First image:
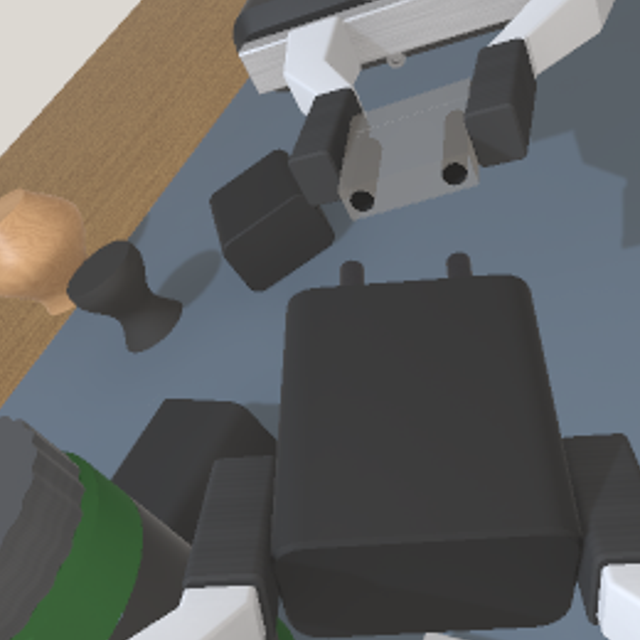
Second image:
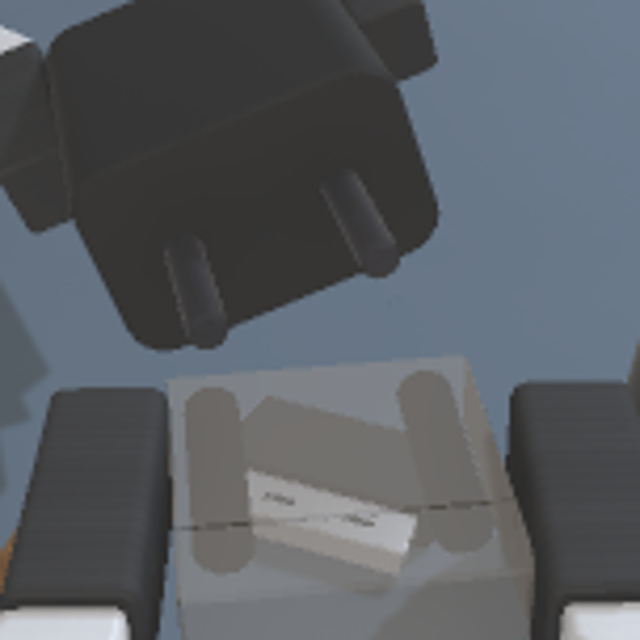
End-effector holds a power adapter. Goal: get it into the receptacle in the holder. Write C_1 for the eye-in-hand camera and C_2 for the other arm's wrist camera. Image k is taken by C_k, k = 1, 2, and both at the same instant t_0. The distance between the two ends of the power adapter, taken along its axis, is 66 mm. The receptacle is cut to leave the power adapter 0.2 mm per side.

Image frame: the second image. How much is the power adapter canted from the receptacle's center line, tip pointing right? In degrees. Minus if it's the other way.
6
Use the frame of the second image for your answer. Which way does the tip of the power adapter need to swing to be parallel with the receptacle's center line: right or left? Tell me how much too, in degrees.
6° left
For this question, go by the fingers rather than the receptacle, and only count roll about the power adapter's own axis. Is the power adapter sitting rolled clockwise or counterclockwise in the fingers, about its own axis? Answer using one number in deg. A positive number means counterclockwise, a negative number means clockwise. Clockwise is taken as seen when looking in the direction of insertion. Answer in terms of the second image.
0
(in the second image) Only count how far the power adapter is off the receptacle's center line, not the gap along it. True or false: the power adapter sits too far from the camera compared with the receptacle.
True
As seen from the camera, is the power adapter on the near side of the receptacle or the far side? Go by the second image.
far
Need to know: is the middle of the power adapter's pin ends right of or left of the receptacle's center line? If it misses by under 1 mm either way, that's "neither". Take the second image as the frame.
neither
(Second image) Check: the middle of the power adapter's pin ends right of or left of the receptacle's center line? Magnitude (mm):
0 mm
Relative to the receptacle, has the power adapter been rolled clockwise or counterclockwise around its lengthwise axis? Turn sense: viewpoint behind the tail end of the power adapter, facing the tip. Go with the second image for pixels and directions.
Clockwise
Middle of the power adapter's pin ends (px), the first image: (404, 264)
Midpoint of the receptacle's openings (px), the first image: (407, 188)
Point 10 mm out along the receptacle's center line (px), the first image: (404, 219)
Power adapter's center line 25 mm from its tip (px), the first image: (411, 364)
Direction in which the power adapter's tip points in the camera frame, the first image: [-0.02, -0.77, 0.64]
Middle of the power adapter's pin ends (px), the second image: (294, 298)
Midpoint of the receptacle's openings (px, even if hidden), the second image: (318, 400)
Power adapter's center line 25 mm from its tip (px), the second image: (251, 192)
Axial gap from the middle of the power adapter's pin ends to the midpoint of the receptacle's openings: 20 mm
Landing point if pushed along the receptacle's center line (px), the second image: (317, 418)
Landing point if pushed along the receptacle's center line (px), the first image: (411, 196)
